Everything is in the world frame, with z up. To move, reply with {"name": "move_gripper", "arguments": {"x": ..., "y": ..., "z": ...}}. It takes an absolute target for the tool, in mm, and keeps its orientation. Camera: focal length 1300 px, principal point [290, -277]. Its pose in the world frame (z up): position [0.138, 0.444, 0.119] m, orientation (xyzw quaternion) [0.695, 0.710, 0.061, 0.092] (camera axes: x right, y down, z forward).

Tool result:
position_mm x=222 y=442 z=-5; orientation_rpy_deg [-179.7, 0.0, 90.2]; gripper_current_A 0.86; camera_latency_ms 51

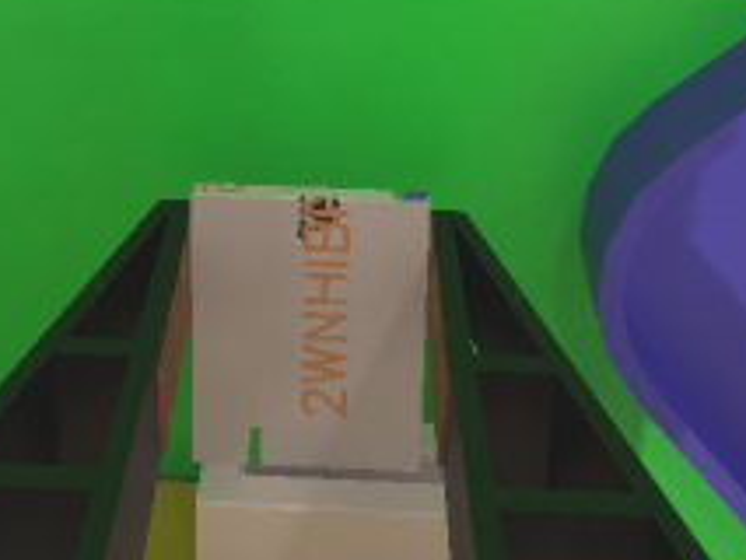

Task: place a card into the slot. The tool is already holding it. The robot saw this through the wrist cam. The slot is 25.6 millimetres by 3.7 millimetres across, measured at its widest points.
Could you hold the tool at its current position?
{"name": "move_gripper", "arguments": {"x": 222, "y": 442, "z": -5}}
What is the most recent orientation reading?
[-179.7, 0.0, 90.2]
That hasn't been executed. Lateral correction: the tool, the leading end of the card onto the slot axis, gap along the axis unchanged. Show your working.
Now at x=222 y=442 z=-5
Move by x=0 y=6 z=0
x: 222 + 0 = 222
y: 442 + 6 = 448
z: -5 + 0 = -5
Final answer: {"name": "move_gripper", "arguments": {"x": 222, "y": 448, "z": -5}}
